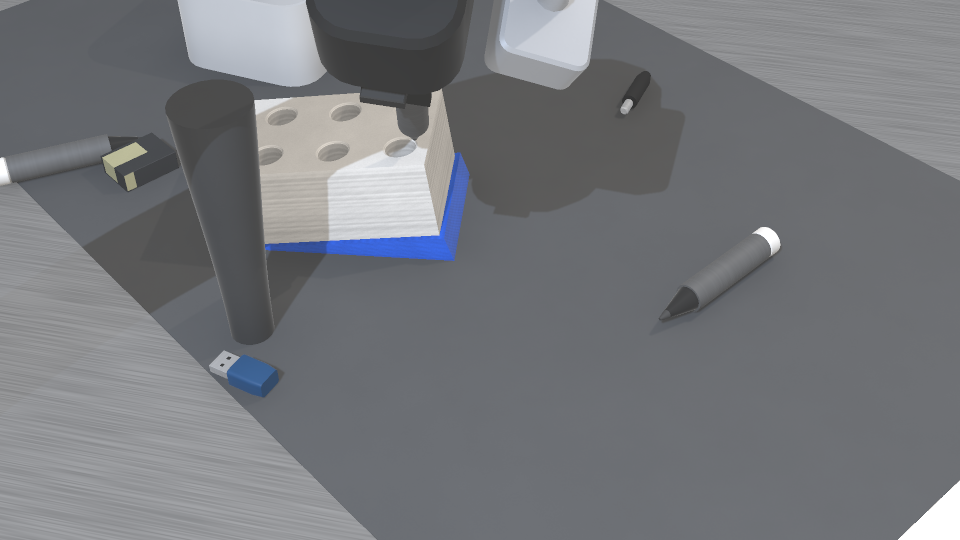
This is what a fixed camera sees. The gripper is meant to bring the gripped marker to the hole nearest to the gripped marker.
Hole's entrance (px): [400, 146]
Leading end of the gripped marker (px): [414, 139]
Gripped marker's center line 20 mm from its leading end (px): [413, 124]
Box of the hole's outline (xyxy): [384, 137, 415, 156]
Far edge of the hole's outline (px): [398, 138]
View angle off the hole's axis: 56.0°
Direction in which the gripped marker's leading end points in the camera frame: [-0.02, 0.27, 0.96]
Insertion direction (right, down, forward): [0.15, 0.75, 0.65]
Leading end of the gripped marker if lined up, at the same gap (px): [398, 138]
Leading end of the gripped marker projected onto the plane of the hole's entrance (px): [416, 147]

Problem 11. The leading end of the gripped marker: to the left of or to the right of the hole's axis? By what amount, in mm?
8 mm right

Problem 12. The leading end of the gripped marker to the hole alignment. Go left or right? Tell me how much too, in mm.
8 mm left

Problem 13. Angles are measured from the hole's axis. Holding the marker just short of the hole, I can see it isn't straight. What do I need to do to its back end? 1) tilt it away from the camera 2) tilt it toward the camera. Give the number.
1

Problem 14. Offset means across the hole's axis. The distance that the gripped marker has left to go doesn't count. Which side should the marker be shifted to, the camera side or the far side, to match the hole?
The far side, 4 mm.

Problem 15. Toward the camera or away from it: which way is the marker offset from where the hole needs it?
Toward
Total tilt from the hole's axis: 34.5°
